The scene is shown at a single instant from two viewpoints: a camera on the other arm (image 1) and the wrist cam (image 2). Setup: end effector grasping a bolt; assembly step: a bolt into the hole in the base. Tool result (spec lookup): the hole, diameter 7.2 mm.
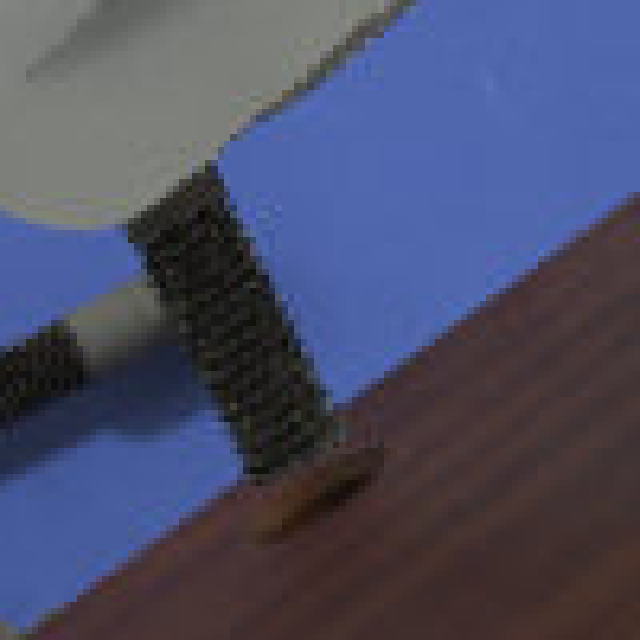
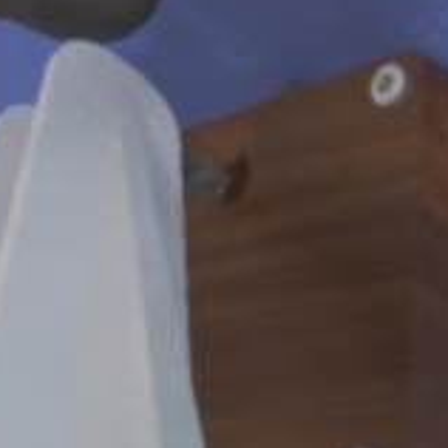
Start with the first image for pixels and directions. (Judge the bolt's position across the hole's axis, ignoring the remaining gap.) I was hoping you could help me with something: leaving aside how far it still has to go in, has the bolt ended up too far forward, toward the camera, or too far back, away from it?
forward
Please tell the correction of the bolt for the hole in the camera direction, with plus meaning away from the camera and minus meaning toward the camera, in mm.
+2 mm
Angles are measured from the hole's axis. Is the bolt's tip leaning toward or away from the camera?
It's leaning toward the camera.
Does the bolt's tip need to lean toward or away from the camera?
It needs to lean away from the camera.
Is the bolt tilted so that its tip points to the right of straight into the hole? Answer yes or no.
no
